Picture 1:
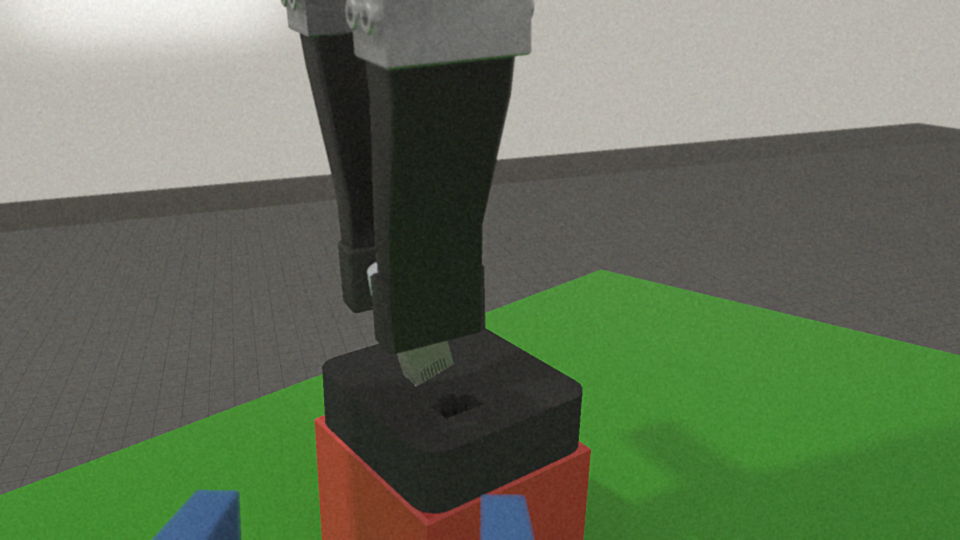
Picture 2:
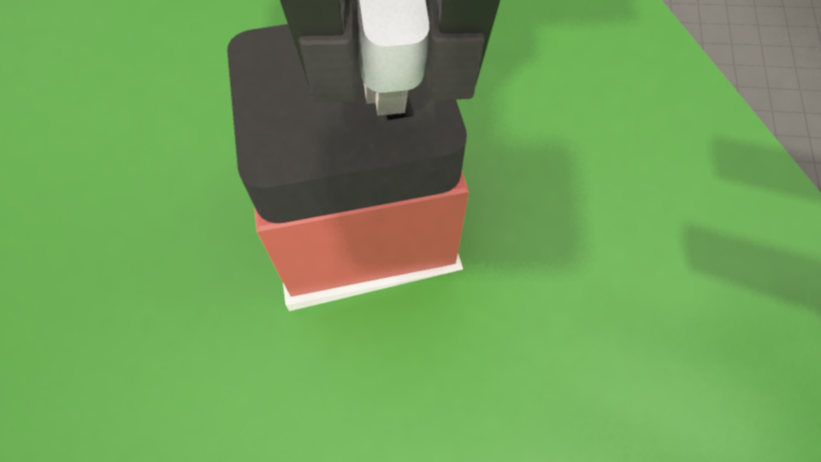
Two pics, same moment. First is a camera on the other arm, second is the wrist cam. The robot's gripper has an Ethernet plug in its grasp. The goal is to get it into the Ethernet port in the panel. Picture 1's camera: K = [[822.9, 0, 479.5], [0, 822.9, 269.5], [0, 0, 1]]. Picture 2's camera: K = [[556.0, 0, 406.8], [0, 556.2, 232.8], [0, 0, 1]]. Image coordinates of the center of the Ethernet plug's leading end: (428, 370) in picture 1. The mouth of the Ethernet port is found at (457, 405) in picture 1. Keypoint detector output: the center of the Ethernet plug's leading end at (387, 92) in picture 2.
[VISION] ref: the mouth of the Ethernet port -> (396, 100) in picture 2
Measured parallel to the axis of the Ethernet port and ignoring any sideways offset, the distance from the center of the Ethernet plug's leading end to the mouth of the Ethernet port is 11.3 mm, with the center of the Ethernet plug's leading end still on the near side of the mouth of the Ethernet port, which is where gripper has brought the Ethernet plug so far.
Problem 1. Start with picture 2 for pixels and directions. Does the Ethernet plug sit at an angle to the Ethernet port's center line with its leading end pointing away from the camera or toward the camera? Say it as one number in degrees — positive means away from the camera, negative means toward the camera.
16
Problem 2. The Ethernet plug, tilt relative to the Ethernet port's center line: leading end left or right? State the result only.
Left
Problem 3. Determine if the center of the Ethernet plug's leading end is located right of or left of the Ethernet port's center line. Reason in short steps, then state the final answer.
Leading end at (387, 92), Ethernet port at (396, 100)
Gap along the axis ≈ 11.3 mm
Pushed straight in, it lands at (389, 122)
Its miss has a component of 7.9 px left
Scale that way ≈ 3.79 px/mm
Offset = 7.9 / 3.79 = 2.1 mm
Answer: Left
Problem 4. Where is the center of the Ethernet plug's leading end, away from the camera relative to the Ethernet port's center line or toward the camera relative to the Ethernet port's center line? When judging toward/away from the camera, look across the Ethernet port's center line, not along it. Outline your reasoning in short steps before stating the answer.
Picture 2: leading end at (387, 92), Ethernet port at (396, 100)
Picture 1: leading end at (428, 370), Ethernet port at (457, 405)
Let g be the gap along the axis, d the offset away from picture 2's camera, and s the offset to the right in picture 2
s ≈ -2.1 mm
In picture 2 it looks 2.0 mm out along the axis: 0.66 g + 0.75 d + 0.01 s = 2.0
In picture 1 it looks -7.5 mm across the axis (right is positive): 0.89 d + 0.45 s = -7.5
Solving: g = 11.4 mm, d = -7.4 mm
Answer: Toward
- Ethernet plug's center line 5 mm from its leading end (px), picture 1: (424, 355)
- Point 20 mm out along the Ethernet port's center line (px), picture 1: (457, 338)
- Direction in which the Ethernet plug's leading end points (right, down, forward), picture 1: [0.19, 0.83, 0.53]
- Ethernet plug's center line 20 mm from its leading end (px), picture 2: (391, 48)
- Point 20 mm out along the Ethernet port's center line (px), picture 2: (394, 42)
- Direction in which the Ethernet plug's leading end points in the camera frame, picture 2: [-0.07, 0.21, 0.97]
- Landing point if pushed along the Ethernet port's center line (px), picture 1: (428, 408)
